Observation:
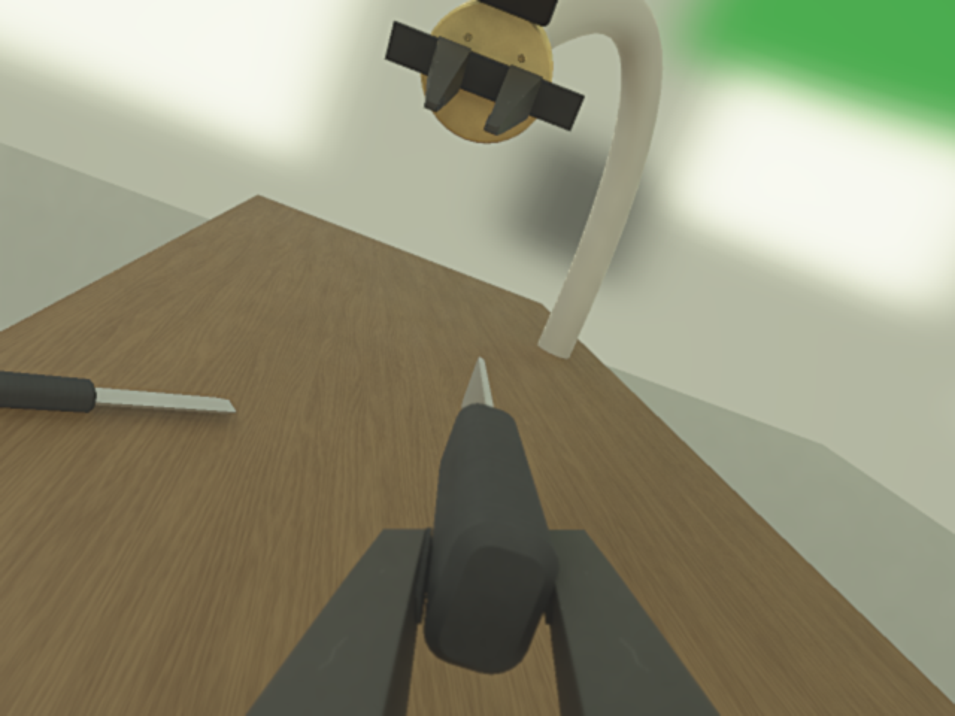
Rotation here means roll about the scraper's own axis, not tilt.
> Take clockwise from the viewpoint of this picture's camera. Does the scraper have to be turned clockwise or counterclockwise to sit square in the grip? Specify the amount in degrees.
Counterclockwise, 20°
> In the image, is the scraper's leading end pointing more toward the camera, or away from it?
Away
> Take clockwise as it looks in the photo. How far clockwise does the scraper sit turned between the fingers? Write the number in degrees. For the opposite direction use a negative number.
20
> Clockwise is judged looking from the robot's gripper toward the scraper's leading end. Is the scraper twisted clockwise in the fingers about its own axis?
Yes
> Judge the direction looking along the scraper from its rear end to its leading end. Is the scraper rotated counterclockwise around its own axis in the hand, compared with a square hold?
No
